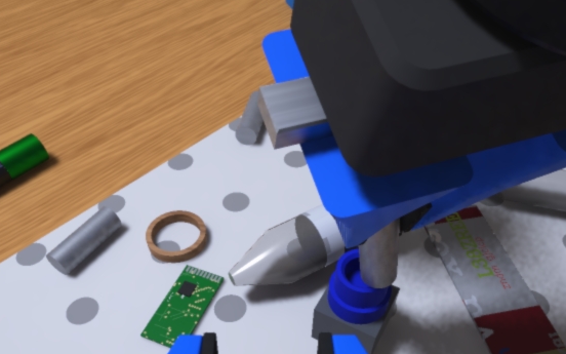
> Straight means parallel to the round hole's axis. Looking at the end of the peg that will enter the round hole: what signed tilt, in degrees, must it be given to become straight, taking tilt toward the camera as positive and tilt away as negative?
6°

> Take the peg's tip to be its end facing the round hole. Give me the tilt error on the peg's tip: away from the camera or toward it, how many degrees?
Away from the camera, 6°

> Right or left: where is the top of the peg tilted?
left

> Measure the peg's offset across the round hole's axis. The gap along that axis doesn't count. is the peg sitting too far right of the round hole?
yes

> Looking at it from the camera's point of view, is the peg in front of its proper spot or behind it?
front

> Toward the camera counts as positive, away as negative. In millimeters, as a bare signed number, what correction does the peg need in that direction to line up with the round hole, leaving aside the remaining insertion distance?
-1.0

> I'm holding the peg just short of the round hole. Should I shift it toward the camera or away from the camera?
I should shift it away from the camera.
